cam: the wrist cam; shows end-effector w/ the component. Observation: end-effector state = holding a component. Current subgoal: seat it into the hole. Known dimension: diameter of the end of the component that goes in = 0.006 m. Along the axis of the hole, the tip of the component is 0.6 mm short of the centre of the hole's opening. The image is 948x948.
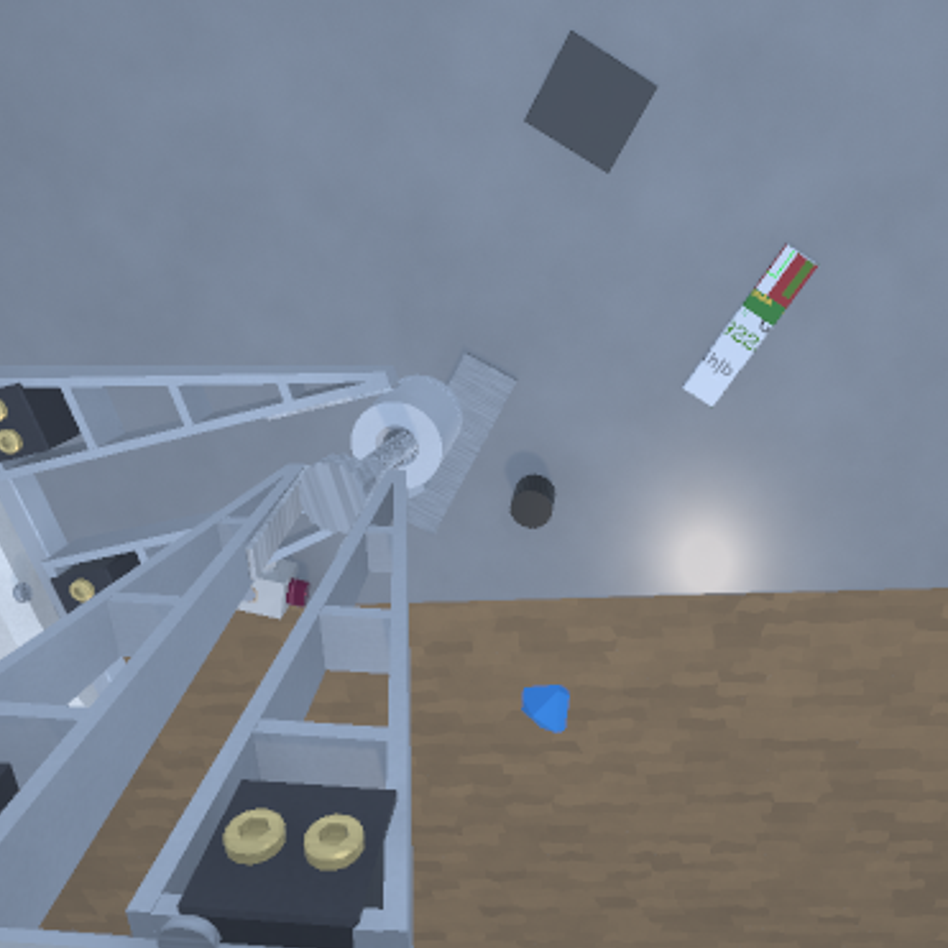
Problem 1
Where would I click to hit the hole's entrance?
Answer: (396, 446)
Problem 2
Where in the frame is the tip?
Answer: (406, 444)
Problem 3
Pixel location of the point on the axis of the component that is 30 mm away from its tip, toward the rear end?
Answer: (343, 490)
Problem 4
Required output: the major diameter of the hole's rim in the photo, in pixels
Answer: 32 px
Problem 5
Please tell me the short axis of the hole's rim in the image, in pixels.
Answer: 29 px
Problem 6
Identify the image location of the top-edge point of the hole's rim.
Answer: (395, 431)
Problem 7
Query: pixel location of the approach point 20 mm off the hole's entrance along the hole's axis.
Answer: (372, 477)
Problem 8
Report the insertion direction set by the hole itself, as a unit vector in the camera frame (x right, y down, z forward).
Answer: [0.07, -0.36, 0.93]
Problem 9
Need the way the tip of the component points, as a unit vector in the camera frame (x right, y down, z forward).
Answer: [0.24, -0.34, 0.91]
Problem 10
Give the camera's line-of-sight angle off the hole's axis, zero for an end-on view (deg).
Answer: 23 degrees
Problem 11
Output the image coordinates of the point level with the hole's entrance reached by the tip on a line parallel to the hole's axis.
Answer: (407, 443)
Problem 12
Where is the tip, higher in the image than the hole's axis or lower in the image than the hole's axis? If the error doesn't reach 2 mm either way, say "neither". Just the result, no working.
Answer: neither
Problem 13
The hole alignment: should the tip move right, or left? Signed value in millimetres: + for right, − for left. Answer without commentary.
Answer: -2.5
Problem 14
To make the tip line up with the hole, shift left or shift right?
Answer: Left
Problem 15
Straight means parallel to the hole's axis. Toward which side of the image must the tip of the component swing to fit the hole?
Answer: Left
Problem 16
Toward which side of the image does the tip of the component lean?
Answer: Right
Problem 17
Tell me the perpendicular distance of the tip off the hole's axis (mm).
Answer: 2.6 mm
